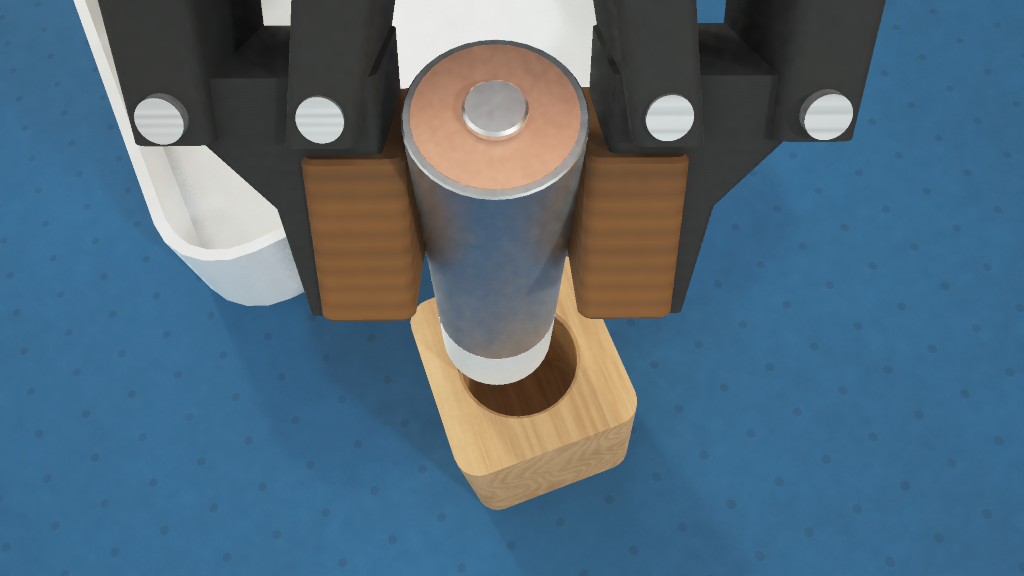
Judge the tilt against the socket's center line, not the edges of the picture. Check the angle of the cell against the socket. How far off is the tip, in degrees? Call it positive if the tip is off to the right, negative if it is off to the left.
-5°
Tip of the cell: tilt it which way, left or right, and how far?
5° to the right
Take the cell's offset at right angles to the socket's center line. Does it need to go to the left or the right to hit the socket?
right
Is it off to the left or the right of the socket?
left
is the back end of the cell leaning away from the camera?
no
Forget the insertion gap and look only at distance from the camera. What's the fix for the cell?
Move it toward the camera.
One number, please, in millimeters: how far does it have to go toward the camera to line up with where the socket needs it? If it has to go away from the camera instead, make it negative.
+4 mm
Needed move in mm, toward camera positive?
4 mm
